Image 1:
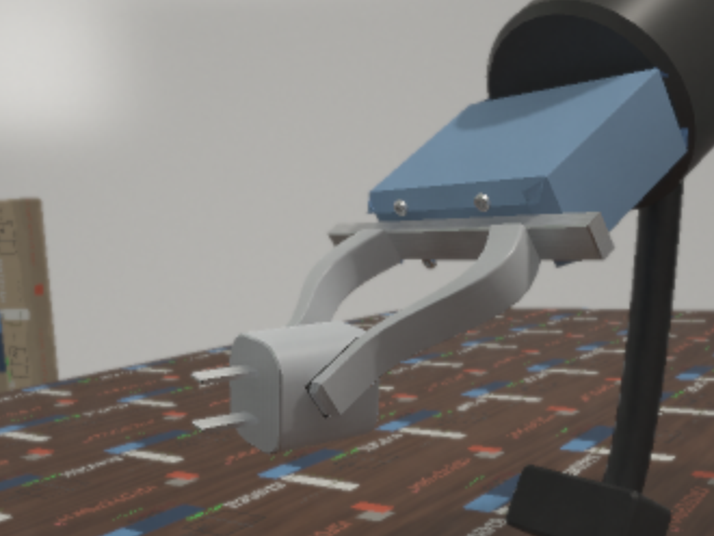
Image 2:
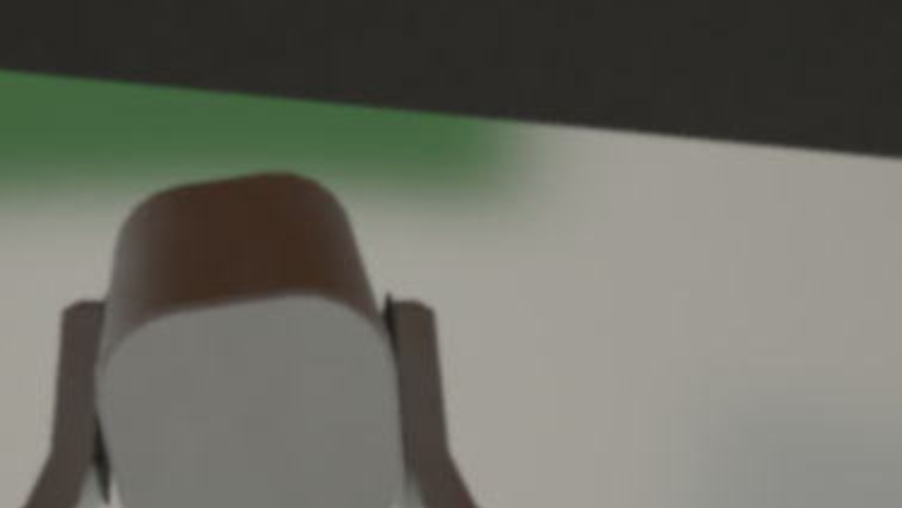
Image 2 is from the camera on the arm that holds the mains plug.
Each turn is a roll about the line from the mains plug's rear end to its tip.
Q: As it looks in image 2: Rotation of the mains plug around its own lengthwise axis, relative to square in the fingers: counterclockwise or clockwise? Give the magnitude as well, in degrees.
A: counterclockwise, 8.3°

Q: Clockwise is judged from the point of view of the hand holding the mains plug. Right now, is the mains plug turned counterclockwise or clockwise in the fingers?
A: counterclockwise

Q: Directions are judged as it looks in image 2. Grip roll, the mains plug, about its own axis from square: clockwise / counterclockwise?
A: counterclockwise

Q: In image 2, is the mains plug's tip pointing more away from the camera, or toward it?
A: away

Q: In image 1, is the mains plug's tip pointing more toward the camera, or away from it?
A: toward
